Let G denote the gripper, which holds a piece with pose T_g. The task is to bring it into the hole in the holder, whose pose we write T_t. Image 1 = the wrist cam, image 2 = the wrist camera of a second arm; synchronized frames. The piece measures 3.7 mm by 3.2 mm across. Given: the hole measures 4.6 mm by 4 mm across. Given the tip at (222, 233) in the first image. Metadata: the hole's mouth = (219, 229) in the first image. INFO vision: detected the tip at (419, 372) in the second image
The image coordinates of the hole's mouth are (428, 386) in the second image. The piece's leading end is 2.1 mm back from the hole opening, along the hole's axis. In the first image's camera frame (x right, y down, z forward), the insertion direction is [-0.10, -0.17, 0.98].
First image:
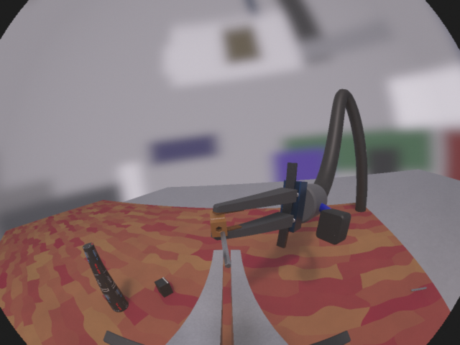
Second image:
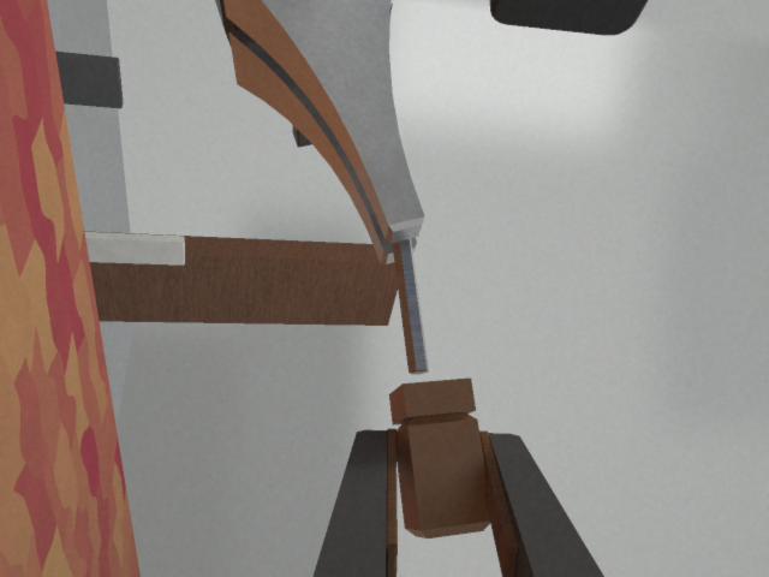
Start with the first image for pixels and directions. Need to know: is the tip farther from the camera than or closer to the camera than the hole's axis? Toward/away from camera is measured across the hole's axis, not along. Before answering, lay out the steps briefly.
The first image: tip at (222, 233), hole at (219, 229)
The second image: tip at (419, 372), hole at (428, 386)
Let g be the gap along the axis, d the offset away from the first image's camera, and s the offset to the right in the first image
s ≈ 2.1 mm
In the first image it looks 2.8 mm out along the axis: 0.49 g + 0.87 d - 0.02 s = 2.8
In the second image it looks 2.5 mm out along the axis: 0.99 g + 0.04 d + 0.13 s = 2.5
Solving: g = 2.2 mm, d = 2.0 mm
Final answer: Farther
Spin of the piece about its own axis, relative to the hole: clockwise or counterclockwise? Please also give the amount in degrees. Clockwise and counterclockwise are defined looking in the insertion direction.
Unclear from this view: somewhere between 12° clockwise and 28° counterclockwise. A closer look or another angle would help.
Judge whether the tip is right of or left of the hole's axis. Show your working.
Tip at (222, 233), hole at (219, 229)
Gap along the axis ≈ 2.1 mm
Pushed straight in, it lands at (222, 231)
Its miss has a component of 3.0 px right
Scale that way ≈ 1.43 px/mm
Offset = 3.0 / 1.43 = 2.1 mm
Final answer: Right
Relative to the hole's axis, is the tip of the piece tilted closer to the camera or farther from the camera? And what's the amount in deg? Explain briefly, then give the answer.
Tip at (222, 233)
30 mm back along its center line: (227, 260)
If it were straight, that would be at (227, 260)
The difference has a component of 0.0 px farther from the camera
At about 1.36 px/mm, that's 0.0 / 1.36 = 0.0 mm
Its tail end leans asin(0.0 / 30) = 0° that way
Final answer: 0°
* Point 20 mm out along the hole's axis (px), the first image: (221, 245)
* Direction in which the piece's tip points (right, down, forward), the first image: [-0.10, -0.17, 0.98]
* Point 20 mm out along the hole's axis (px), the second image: (413, 276)
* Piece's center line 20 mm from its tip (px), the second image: (404, 262)
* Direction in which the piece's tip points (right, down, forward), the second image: [0.11, 0.95, -0.29]
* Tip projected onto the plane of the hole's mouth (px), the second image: (420, 385)
